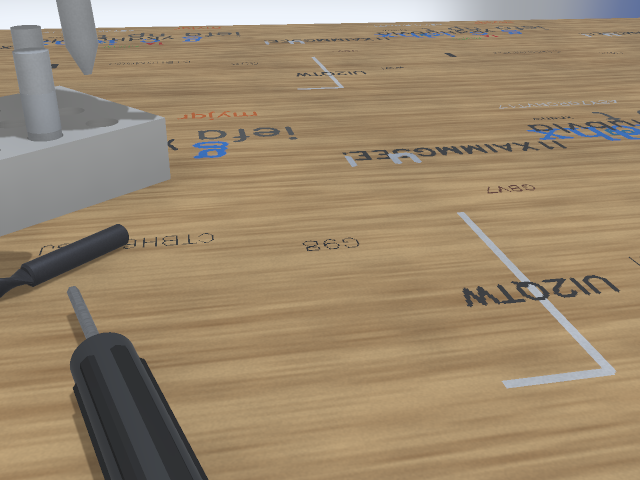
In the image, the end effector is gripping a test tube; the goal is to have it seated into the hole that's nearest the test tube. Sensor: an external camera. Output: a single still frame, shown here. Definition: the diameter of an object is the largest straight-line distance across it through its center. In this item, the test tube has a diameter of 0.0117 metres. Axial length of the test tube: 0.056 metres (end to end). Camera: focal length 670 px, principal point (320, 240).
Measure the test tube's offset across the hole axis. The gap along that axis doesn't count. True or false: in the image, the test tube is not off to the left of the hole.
False
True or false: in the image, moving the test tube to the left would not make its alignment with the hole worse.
False
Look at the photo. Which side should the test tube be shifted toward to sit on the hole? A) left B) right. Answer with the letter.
B
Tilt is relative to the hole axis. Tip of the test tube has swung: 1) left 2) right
2
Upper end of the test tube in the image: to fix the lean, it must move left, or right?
right
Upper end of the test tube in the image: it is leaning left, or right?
left
